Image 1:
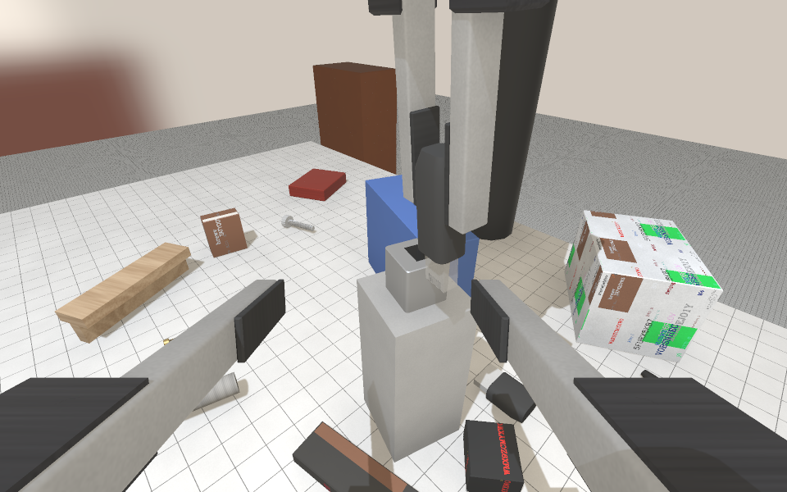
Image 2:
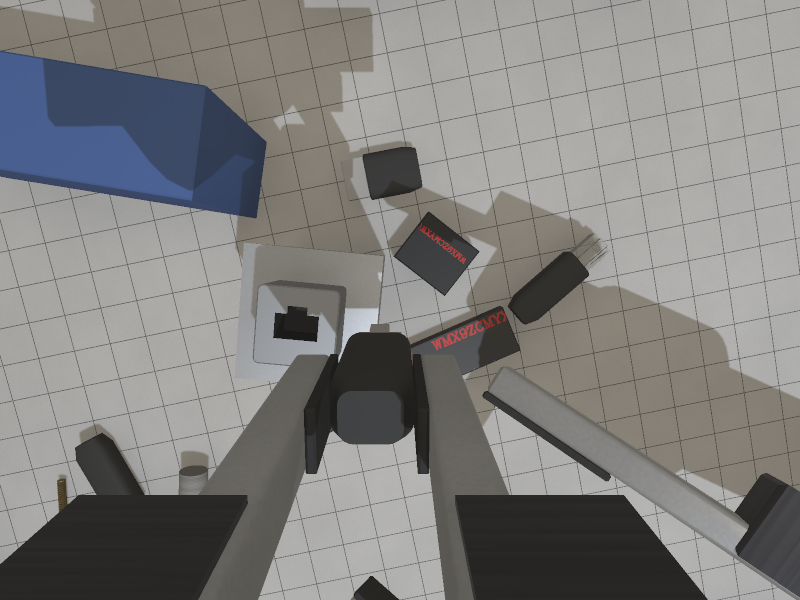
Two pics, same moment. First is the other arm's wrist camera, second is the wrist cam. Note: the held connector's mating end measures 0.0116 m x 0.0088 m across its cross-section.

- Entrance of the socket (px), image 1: [417, 252]
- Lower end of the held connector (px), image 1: [441, 282]
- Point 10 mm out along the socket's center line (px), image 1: [417, 233]
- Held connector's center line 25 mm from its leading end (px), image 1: [441, 228]
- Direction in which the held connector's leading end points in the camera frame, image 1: [0.07, 0.83, 0.56]
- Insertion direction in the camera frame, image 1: [0.00, 0.84, 0.54]
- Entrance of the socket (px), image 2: [296, 327]
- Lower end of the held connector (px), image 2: [380, 343]
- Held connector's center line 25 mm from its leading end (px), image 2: [376, 370]
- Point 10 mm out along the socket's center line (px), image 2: [289, 332]
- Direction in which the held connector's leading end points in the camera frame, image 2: [0.00, -0.17, 0.99]
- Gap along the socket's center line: 0 mm
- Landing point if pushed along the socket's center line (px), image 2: [380, 343]
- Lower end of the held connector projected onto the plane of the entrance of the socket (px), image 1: [441, 283]
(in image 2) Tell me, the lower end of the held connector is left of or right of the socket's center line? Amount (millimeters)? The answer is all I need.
23 mm right
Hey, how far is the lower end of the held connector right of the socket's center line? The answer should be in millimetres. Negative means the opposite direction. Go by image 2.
23
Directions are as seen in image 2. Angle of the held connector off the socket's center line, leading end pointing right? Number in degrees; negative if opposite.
1.0
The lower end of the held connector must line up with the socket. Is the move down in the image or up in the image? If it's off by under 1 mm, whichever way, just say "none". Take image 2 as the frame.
Up
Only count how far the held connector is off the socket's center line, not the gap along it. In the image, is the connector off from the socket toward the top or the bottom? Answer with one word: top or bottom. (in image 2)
bottom
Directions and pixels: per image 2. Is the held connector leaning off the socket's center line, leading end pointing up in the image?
Yes
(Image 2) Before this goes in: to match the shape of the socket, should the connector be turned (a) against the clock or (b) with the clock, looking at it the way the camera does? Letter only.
b
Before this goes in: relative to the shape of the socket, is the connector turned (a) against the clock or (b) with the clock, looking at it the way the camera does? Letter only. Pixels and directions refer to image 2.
a
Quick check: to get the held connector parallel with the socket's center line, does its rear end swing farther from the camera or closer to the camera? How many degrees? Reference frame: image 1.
1.9 deg farther
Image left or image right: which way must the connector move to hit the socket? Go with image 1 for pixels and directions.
Image left
